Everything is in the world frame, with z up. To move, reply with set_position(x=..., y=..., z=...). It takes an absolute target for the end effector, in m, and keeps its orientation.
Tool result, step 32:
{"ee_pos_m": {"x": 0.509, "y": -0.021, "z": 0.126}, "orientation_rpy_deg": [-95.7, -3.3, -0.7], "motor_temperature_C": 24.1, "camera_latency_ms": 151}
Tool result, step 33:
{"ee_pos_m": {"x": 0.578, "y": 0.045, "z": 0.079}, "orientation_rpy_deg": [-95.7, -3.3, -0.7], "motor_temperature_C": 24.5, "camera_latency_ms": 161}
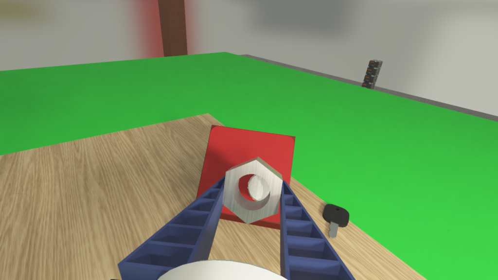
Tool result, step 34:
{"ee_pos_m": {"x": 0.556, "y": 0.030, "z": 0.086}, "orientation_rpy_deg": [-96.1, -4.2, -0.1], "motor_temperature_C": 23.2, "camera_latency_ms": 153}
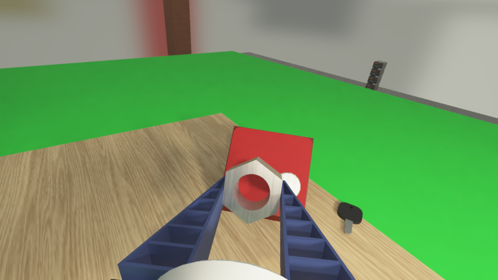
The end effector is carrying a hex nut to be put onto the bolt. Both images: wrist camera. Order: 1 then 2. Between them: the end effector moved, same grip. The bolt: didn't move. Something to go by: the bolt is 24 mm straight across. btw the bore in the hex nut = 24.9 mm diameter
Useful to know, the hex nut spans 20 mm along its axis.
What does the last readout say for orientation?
[-96.1, -4.2, -0.1]

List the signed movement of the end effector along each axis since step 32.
{"x": 0.047, "y": 0.051, "z": -0.040}
